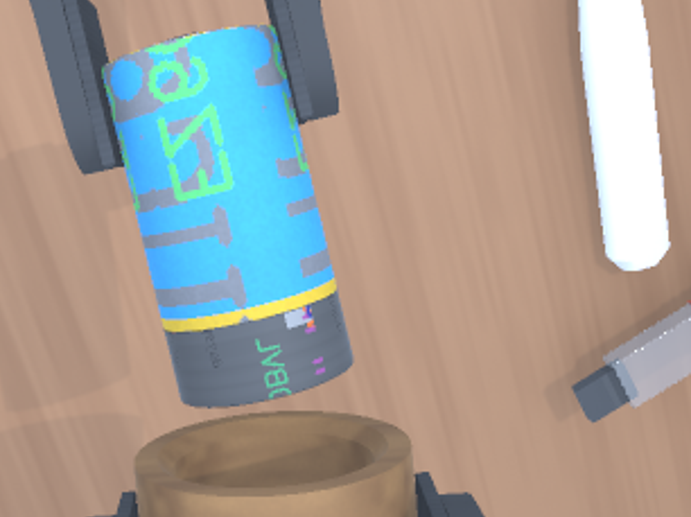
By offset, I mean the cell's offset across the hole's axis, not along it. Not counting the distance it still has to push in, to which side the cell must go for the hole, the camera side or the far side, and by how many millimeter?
To the camera side, 8 mm.
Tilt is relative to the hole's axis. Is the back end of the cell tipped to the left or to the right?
left
